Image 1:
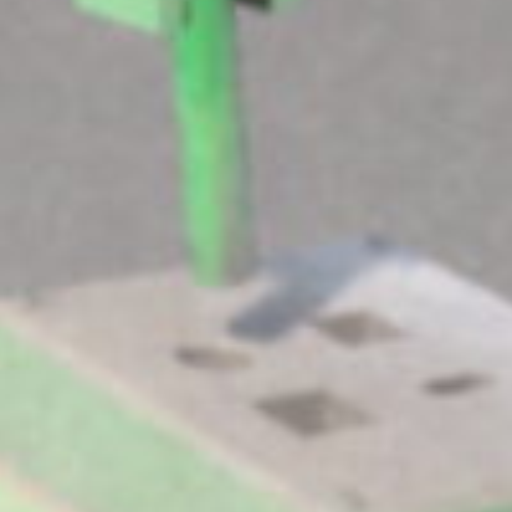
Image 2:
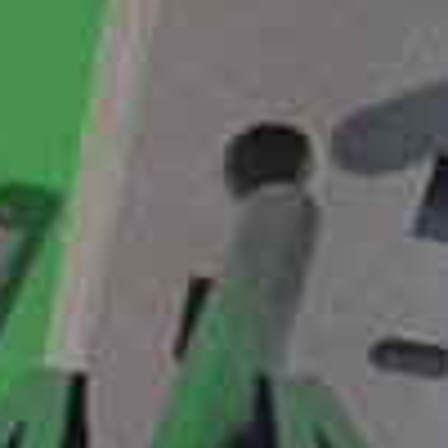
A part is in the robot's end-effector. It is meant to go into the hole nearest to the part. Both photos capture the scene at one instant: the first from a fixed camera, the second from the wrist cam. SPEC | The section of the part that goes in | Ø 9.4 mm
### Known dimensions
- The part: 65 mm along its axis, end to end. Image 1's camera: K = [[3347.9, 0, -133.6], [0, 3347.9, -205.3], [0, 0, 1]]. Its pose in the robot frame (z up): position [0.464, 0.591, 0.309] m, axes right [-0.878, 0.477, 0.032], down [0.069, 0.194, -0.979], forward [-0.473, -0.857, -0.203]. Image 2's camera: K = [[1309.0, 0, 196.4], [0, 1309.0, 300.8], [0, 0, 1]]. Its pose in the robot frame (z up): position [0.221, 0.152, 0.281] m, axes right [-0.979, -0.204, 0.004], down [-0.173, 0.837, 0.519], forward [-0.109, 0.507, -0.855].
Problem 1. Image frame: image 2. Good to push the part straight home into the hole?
No. Swing the part's tail end 13° right, pivoting on its tip. Move the part 0.7 mm closer to the camera. Then guide it straight in.
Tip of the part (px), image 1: [225, 272]
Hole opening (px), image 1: [215, 353]
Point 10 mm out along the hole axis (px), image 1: [219, 287]
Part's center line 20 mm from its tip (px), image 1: [214, 147]
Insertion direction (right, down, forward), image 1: [-0.03, 0.98, 0.20]
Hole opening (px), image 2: [273, 167]
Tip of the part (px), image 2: [281, 218]
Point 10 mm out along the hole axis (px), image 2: [277, 204]
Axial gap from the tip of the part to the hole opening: 12.4 mm
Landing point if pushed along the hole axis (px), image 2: [275, 171]
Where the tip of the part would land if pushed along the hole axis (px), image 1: [220, 354]
